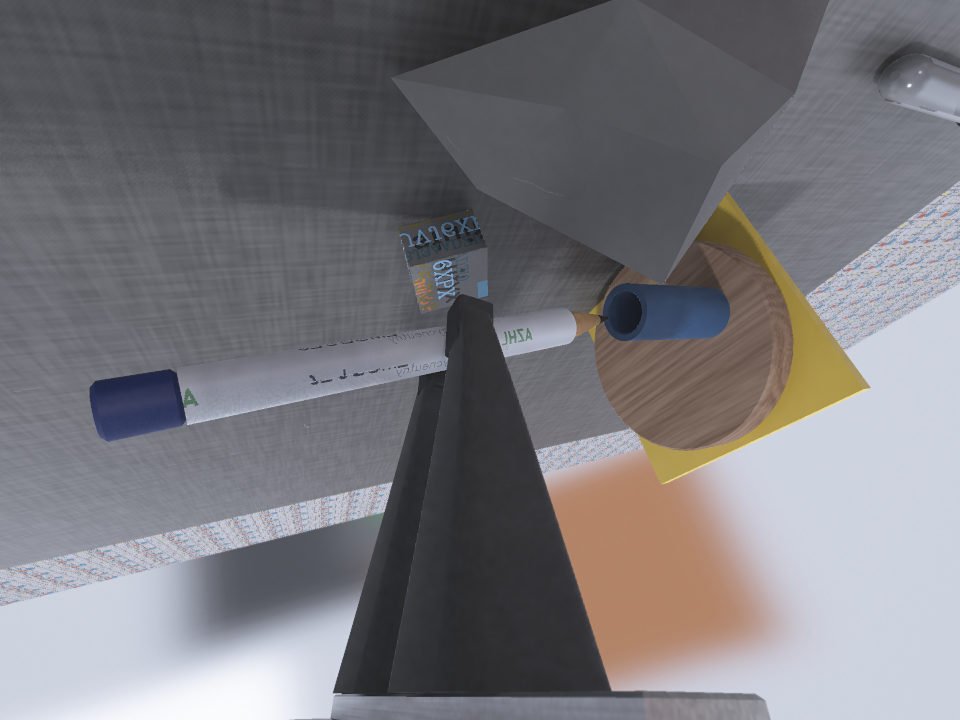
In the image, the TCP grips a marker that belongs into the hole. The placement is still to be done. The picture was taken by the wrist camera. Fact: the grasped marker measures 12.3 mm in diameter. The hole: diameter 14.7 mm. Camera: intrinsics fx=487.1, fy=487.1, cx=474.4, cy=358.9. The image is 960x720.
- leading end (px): (606, 318)
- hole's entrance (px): (624, 312)
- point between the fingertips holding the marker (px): (454, 331)
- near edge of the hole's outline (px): (640, 312)
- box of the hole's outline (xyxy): [608, 290, 640, 333]
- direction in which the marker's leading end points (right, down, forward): [0.83, -0.17, 0.53]
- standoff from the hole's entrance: 1.2 mm
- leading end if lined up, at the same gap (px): (621, 312)
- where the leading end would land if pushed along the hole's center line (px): (609, 318)
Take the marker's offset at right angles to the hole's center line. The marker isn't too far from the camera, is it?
Yes, it is.
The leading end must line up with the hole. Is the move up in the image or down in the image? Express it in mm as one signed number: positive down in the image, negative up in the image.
-2.0
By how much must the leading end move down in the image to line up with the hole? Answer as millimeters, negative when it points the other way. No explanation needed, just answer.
-2.0
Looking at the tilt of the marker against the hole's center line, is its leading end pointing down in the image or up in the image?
up
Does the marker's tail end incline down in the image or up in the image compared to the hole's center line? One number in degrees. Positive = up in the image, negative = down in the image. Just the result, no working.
-7
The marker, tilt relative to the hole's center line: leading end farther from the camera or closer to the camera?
farther
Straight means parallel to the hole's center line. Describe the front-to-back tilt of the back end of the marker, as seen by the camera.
Leaning toward the camera
